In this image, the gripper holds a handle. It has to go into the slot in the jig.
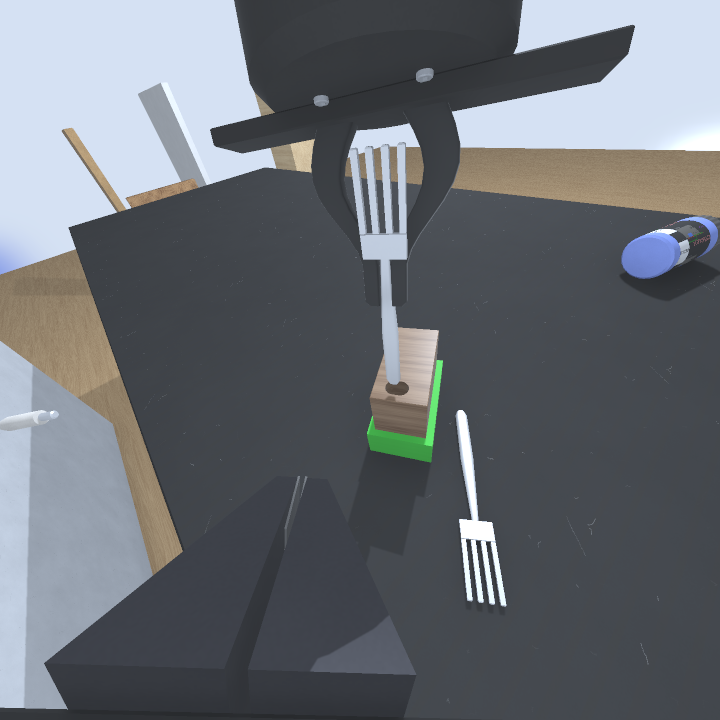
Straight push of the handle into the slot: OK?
Yes. It's lined up and straight, so guide it straight in.

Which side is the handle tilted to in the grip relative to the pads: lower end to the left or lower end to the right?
Left

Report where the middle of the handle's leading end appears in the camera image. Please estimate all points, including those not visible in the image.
(393, 382)

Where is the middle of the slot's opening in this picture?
(396, 387)

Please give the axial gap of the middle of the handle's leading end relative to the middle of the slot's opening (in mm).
6.4 mm

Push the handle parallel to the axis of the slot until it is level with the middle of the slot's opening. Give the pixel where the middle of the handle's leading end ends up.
(394, 389)

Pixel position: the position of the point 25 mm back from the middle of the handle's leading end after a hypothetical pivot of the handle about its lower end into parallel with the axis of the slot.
(391, 352)
